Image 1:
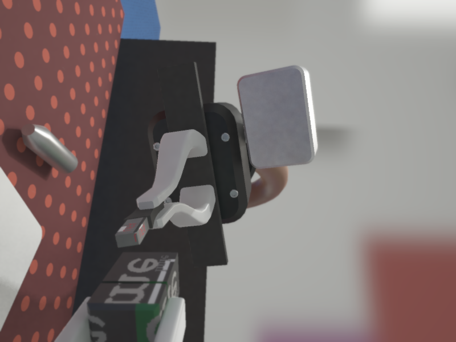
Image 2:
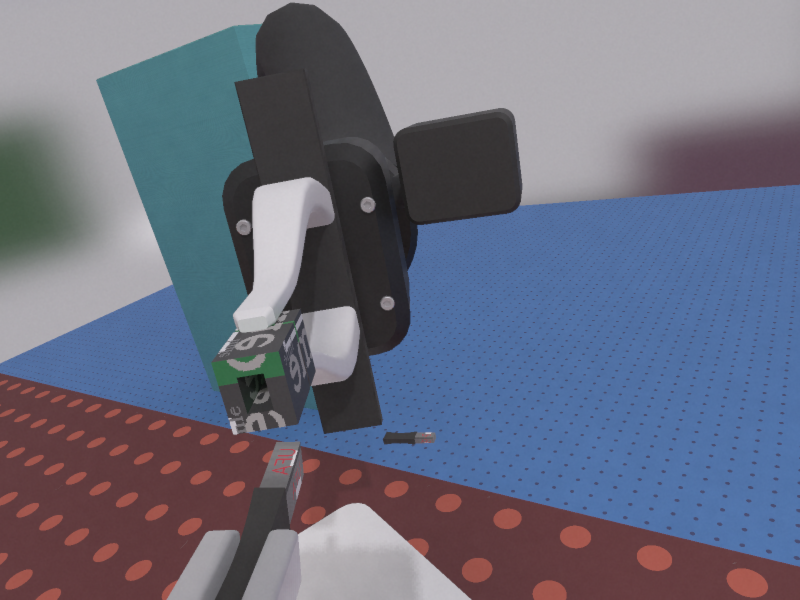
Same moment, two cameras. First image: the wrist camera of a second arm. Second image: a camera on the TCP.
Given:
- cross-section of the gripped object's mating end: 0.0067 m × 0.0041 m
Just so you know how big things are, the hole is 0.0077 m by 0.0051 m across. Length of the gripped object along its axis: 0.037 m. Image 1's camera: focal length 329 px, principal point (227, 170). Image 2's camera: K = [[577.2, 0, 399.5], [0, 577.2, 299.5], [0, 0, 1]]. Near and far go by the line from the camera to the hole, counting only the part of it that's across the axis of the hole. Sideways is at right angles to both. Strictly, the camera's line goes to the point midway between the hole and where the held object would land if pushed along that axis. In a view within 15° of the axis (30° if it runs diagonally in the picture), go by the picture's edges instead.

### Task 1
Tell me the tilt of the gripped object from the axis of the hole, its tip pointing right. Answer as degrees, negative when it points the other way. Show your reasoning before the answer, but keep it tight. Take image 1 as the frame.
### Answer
Tip at (127, 240)
20 mm back along its center line: (142, 217)
If it were straight, that would be at (144, 216)
The difference has a component of 1.2 px left
At about 2.8 px/mm, that's 1.2 / 2.8 = 0.4 mm
Its back end leans asin(0.4 / 20) = 1° that way, so its tip points right
=> 1
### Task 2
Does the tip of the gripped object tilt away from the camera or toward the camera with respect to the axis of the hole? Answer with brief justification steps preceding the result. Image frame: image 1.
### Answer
Tip at (127, 240)
20 mm back along its center line: (142, 217)
If it were straight, that would be at (144, 216)
The difference has a component of 2.0 px away from the camera
At about 2.59 px/mm, that's 2.0 / 2.59 = 0.8 mm
Its back end leans asin(0.8 / 20) = 2° that way, so its tip points toward the camera
=> toward
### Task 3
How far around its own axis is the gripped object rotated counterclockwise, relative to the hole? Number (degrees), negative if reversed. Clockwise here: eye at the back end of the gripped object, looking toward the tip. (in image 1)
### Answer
-9
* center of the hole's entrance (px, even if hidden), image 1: (151, 272)
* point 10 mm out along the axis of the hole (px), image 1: (159, 256)
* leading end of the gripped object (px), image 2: (290, 457)
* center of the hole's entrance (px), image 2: (255, 394)
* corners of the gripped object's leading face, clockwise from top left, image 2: (276, 441), (300, 440), (304, 473), (280, 473)
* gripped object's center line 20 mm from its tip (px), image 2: (262, 543)
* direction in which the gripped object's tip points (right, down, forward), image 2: [0.02, -0.36, 0.93]
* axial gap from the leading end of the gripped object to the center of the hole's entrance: 8.4 mm
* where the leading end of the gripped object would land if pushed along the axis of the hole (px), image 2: (298, 431)
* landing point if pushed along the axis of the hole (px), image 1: (117, 252)
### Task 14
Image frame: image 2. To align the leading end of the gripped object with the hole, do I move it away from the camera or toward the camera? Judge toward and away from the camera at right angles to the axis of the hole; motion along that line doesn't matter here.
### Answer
toward
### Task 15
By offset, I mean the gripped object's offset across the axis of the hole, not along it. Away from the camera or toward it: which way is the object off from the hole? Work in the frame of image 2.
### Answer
away
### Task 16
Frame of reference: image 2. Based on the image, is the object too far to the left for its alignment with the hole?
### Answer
No
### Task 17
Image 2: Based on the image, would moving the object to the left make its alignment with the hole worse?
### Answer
No
